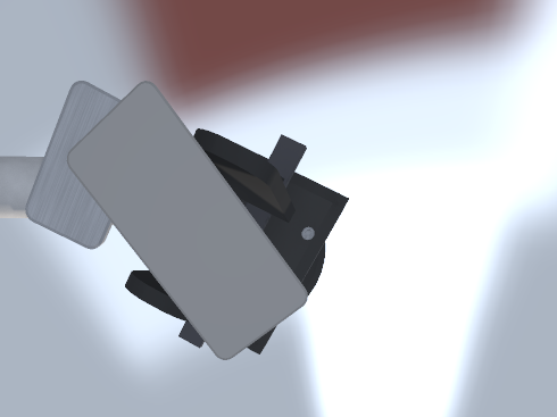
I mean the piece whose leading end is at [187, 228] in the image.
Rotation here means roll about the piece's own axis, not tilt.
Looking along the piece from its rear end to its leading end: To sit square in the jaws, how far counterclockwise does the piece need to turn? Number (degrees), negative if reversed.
-25
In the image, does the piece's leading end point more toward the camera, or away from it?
Toward
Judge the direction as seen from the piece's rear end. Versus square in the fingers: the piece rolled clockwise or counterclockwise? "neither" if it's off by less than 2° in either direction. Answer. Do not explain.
Counterclockwise
